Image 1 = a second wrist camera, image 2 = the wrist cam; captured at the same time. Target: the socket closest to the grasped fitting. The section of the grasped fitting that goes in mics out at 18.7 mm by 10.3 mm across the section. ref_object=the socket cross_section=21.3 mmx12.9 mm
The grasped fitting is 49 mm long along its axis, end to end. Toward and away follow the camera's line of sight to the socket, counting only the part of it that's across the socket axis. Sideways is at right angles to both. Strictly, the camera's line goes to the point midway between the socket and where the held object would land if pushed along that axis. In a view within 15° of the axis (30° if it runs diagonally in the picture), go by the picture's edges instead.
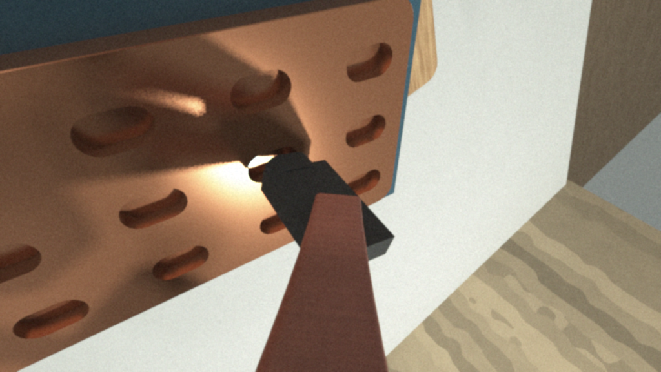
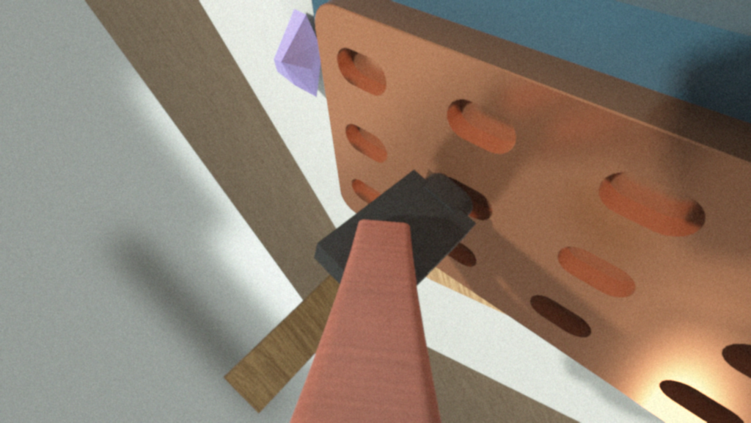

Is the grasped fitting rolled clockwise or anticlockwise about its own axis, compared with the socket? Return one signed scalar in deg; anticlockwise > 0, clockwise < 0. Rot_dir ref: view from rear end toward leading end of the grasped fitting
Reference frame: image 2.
-15
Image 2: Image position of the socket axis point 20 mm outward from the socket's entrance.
(428, 236)
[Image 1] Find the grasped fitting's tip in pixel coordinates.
(285, 163)
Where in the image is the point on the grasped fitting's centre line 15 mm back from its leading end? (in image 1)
(305, 188)
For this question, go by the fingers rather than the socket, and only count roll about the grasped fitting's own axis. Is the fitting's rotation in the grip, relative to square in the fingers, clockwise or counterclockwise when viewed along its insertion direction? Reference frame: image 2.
Clockwise
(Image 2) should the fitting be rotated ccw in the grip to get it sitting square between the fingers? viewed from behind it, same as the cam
yes
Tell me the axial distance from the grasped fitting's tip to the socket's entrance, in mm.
1.2
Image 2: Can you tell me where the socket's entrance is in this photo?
(463, 198)
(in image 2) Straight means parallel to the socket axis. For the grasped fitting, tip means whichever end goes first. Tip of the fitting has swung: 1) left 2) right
2
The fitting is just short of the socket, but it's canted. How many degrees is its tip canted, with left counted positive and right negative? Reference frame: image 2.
-3°
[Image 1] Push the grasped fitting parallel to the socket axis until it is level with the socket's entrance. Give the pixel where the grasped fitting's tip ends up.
(284, 162)
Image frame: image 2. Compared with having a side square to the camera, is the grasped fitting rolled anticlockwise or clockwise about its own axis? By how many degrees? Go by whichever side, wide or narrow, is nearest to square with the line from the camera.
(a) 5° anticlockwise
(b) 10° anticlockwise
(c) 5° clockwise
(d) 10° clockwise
b
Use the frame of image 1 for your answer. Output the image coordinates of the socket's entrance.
(273, 165)
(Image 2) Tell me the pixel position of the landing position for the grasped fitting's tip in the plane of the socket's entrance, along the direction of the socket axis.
(452, 191)
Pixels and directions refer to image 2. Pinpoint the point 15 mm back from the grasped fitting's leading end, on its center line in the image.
(423, 217)
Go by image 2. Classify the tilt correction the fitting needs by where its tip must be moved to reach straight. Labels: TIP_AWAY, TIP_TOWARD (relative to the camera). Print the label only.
TIP_TOWARD
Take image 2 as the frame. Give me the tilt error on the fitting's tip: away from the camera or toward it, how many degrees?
Away from the camera, 5°
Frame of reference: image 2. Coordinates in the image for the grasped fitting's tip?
(450, 193)
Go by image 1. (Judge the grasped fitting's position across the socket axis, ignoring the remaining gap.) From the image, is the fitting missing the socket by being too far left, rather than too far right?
No
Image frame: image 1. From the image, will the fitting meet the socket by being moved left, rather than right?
Yes
